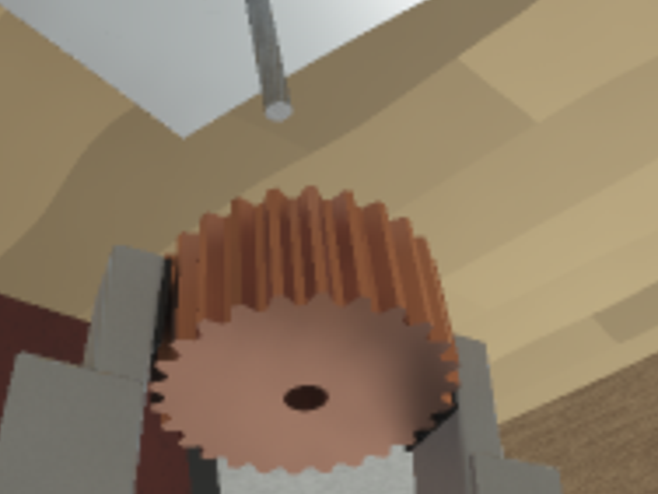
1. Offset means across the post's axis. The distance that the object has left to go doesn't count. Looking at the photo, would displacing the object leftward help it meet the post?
No

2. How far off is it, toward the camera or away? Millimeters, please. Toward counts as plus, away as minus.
-6.8 mm

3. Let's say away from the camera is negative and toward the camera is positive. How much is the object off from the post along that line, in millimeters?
-6.8 mm

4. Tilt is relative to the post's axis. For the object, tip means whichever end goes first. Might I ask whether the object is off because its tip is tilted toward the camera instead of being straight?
No

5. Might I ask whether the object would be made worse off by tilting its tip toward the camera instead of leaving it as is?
No

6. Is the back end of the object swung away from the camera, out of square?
No

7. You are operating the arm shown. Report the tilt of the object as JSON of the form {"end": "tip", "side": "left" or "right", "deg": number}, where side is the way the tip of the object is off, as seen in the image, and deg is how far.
{"end": "tip", "side": "right", "deg": 4}

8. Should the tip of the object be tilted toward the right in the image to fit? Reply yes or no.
no
